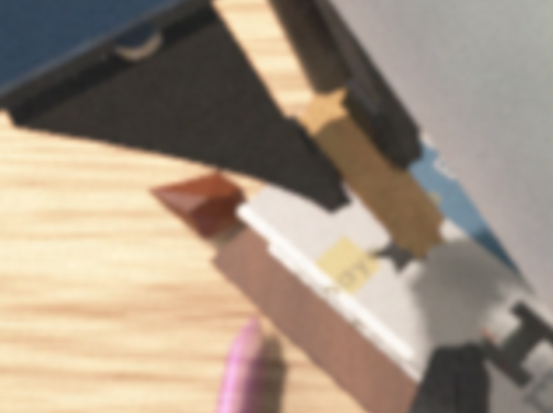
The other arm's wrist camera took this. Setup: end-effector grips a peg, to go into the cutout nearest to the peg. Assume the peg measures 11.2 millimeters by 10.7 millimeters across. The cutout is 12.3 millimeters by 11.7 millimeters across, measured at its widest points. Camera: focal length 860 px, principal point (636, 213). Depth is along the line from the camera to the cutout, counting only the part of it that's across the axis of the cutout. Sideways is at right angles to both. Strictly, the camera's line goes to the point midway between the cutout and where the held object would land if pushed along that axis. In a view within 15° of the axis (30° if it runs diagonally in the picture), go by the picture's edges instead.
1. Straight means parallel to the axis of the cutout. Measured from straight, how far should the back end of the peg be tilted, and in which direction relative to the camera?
14.5°, toward the camera
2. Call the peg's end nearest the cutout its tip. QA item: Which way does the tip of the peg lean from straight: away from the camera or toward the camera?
The tip leans 14.5° toward the camera.
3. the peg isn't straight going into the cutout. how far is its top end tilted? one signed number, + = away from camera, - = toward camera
+14.5°
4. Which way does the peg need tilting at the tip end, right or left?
Left
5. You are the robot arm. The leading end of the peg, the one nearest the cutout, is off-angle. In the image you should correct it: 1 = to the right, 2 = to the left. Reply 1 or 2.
2
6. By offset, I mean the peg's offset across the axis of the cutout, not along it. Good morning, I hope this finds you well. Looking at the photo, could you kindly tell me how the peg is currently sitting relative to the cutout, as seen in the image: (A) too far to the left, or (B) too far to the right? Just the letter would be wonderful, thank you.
B
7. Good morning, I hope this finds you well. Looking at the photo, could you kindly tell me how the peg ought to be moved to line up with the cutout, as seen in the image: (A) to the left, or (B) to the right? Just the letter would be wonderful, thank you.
A
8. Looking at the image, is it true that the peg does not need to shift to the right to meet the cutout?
Yes
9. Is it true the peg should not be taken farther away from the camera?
No
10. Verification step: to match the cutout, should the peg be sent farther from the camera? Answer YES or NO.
YES
